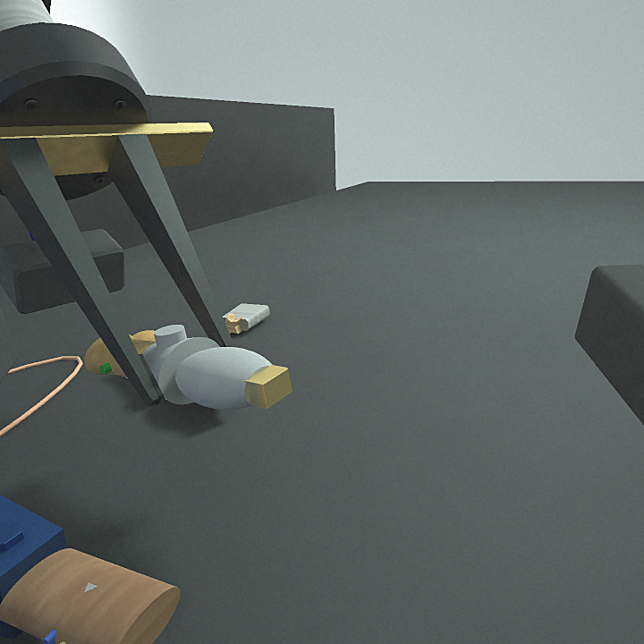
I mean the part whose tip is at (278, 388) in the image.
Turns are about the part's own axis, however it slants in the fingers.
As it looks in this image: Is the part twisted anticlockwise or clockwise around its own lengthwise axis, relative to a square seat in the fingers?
Anticlockwise
